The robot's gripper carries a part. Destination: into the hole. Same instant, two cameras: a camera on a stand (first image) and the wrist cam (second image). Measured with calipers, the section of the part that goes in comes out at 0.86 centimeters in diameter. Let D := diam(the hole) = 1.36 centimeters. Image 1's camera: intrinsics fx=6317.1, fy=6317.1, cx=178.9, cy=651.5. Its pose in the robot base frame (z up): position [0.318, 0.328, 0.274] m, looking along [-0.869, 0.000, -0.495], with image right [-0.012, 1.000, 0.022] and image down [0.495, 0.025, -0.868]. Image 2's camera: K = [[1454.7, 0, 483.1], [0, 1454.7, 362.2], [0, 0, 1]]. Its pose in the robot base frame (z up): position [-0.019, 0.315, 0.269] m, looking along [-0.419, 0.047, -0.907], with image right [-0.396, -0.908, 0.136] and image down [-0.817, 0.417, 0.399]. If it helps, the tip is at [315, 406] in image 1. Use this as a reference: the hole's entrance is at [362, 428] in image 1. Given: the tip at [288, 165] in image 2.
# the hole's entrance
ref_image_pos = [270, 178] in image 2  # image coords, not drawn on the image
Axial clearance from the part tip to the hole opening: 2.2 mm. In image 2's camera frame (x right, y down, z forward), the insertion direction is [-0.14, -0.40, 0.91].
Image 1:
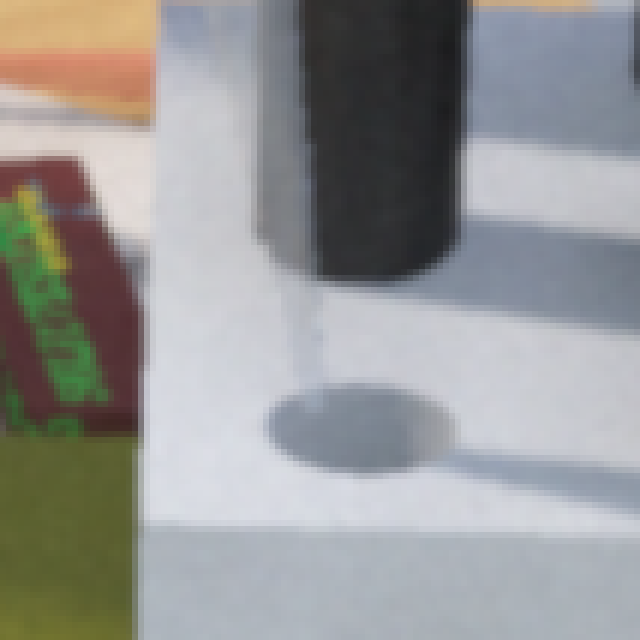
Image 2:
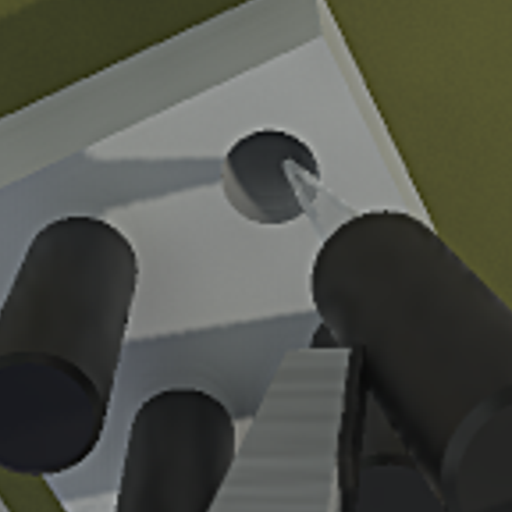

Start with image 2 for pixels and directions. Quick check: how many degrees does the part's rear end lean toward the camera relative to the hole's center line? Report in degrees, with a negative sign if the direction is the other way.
+1
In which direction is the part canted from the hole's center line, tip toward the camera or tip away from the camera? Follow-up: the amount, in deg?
away, 1 degree
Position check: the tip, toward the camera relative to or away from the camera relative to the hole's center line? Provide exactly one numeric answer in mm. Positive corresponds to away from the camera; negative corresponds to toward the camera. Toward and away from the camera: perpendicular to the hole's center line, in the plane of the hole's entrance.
-2.5
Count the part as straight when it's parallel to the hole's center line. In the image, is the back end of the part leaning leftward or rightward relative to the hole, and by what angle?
Rightward, 11°
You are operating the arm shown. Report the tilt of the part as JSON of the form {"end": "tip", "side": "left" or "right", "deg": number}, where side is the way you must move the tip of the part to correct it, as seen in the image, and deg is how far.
{"end": "tip", "side": "right", "deg": 11}
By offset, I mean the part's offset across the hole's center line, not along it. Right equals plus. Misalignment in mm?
2.5 mm
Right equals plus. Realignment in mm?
-2.5 mm
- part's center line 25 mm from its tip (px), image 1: [262, 72]
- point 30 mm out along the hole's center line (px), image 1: [378, 33]
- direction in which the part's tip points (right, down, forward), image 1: [0.15, 0.89, 0.44]
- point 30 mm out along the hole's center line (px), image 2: [271, 248]
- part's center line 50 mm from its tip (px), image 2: [381, 279]
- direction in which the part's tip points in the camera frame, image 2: [-0.32, -0.37, 0.88]
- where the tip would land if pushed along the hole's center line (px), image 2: [288, 160]
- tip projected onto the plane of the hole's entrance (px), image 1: [314, 435]
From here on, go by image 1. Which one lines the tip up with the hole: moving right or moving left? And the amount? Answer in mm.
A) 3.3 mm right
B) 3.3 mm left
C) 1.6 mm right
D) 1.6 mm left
A
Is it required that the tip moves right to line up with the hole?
yes
